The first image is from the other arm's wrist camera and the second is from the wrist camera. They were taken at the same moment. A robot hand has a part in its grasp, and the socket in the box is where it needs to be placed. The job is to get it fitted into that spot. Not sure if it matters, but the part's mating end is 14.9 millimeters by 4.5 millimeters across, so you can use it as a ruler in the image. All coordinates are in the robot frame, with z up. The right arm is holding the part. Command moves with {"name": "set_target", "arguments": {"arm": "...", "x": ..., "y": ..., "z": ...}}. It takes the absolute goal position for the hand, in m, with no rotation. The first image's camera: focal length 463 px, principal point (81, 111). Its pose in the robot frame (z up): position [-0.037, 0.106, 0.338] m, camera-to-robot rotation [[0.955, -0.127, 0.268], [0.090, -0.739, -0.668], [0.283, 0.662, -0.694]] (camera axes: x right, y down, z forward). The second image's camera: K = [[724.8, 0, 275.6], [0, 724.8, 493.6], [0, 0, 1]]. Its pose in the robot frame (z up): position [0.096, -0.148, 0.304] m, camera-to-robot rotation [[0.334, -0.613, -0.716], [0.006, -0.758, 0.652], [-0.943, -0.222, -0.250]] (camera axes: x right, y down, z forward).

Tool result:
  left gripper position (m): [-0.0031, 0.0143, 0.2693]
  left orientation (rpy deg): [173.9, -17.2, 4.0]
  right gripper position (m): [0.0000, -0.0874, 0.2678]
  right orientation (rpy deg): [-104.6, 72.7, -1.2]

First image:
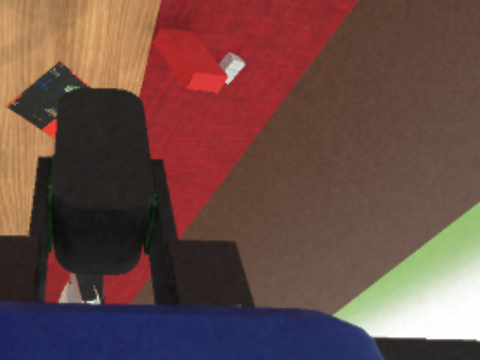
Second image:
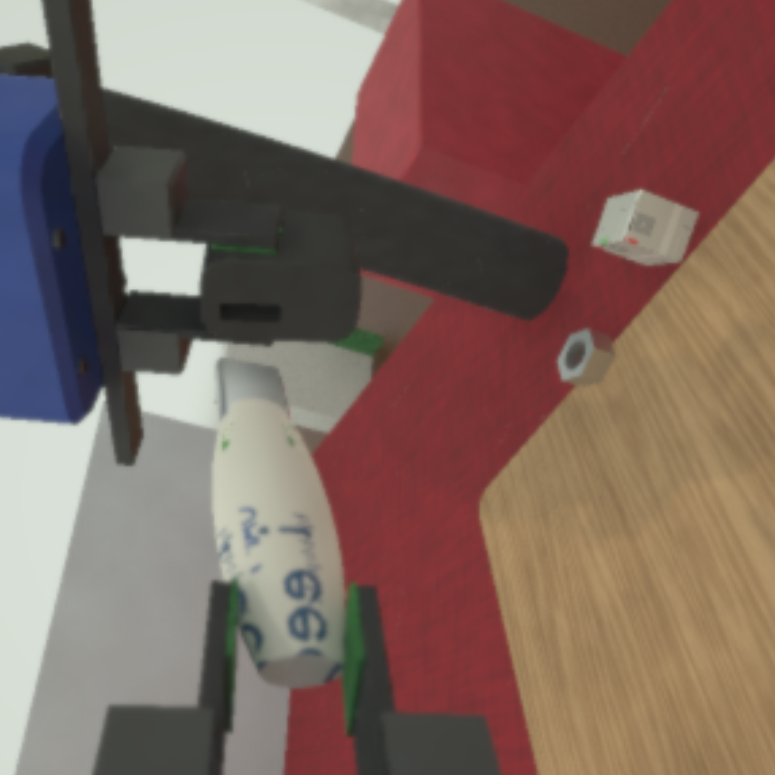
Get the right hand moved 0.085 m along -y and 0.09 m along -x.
{"name": "set_target", "arguments": {"arm": "right", "x": -0.0900, "y": -0.1724, "z": 0.2678}}

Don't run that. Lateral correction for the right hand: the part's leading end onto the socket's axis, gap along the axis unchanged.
{"name": "set_target", "arguments": {"arm": "right", "x": 0.0000, "y": -0.0874, "z": 0.2677}}
